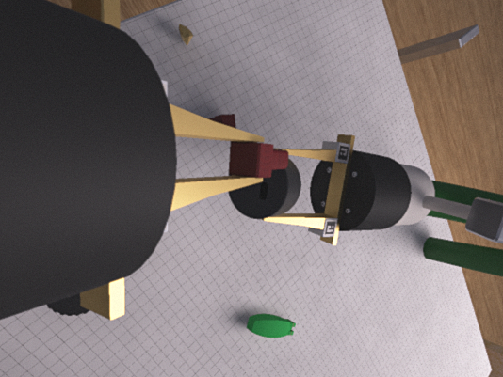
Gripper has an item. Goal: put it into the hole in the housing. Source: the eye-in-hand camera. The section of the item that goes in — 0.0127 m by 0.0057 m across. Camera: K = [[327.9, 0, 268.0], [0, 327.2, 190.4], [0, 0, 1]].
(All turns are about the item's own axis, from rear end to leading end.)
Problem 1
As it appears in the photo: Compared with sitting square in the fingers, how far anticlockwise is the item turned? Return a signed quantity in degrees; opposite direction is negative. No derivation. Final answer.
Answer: -3
